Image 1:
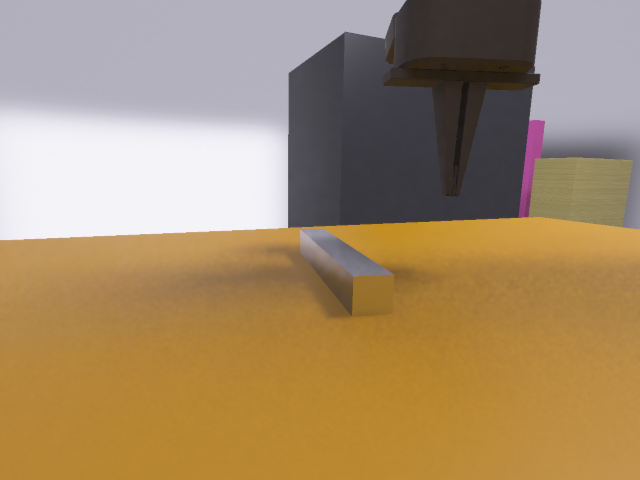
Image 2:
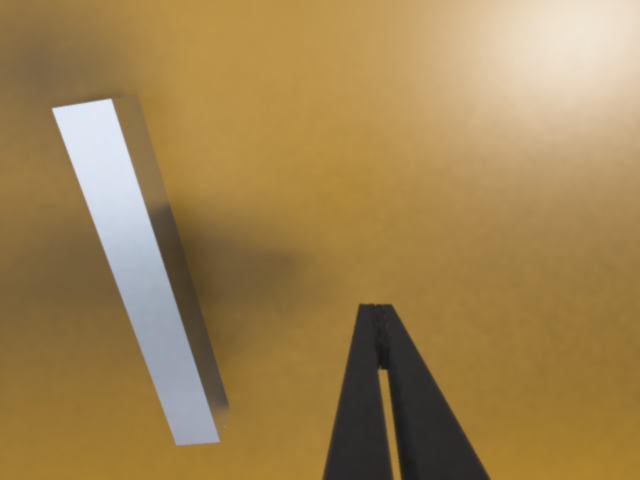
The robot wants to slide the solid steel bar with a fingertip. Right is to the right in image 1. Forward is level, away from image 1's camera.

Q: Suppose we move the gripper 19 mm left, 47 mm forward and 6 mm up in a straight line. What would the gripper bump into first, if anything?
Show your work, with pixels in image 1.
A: Path of the gripper's tip: (450, 195) to (404, 183)
Height above the table: 47 mm to 53 mm
Nothing is in the way.
Answer: Nothing
